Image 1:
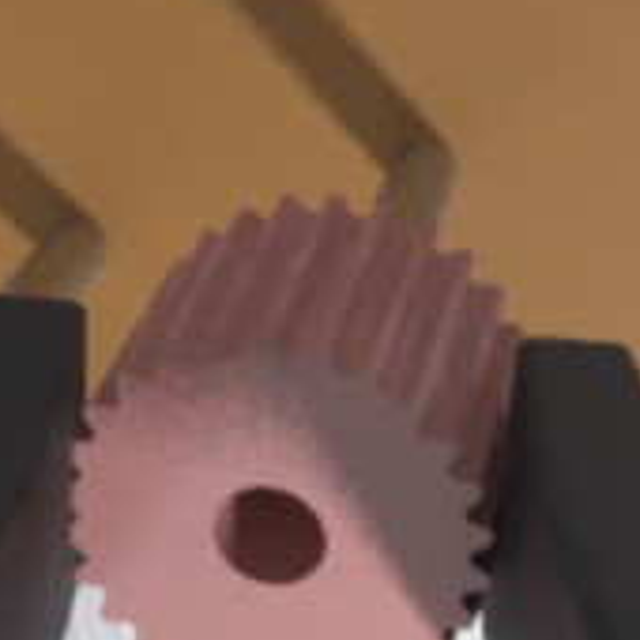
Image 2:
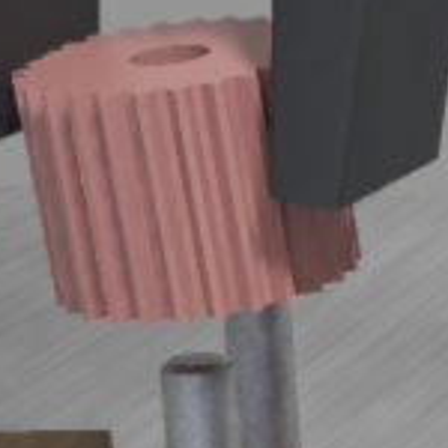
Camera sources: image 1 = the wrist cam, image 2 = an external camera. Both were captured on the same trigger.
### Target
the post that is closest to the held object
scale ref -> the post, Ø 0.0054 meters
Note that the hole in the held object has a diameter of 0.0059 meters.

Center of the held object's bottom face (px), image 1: (335, 376)
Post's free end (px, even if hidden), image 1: (344, 389)
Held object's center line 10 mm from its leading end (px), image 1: (298, 465)
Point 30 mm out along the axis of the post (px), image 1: (258, 629)
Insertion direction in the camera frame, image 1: [0.19, -0.46, 0.87]
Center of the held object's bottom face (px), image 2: (210, 276)
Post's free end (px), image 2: (196, 358)
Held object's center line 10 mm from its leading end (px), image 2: (186, 148)
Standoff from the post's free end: 6 mm
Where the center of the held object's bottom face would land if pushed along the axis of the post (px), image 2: (215, 349)
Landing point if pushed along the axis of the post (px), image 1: (348, 341)
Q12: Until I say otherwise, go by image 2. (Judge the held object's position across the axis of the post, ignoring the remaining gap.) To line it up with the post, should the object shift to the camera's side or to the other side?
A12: the camera's side
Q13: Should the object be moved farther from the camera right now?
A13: No
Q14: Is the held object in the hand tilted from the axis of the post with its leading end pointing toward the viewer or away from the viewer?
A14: Away
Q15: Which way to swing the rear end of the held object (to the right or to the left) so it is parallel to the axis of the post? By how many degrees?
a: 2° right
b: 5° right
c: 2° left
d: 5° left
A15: b
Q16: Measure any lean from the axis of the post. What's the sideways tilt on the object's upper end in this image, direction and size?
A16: Left, 5°
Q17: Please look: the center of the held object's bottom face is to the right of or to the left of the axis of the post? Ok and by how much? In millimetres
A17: Right, 1 mm
